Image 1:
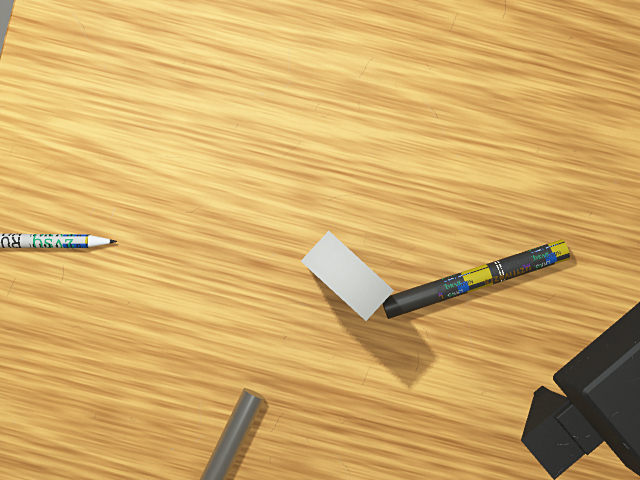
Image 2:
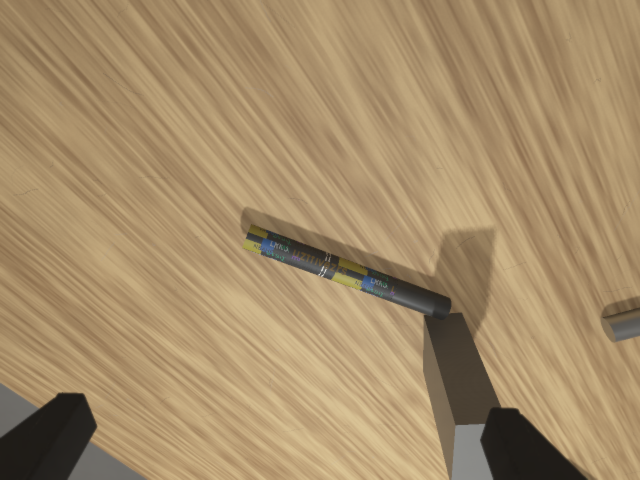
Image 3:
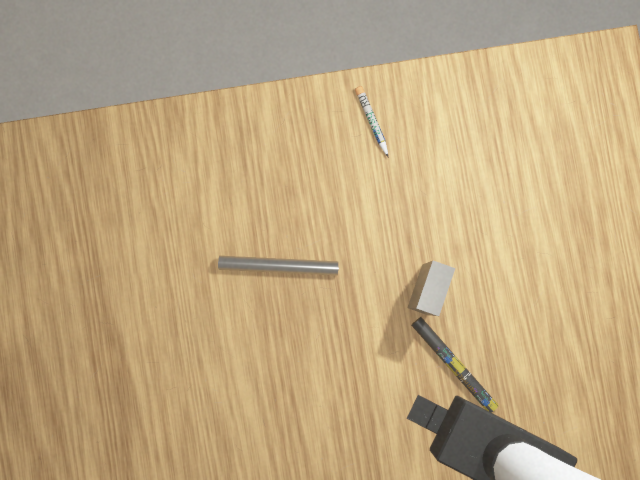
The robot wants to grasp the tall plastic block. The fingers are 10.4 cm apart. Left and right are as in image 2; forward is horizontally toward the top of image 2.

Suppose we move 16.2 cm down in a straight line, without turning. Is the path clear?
No.
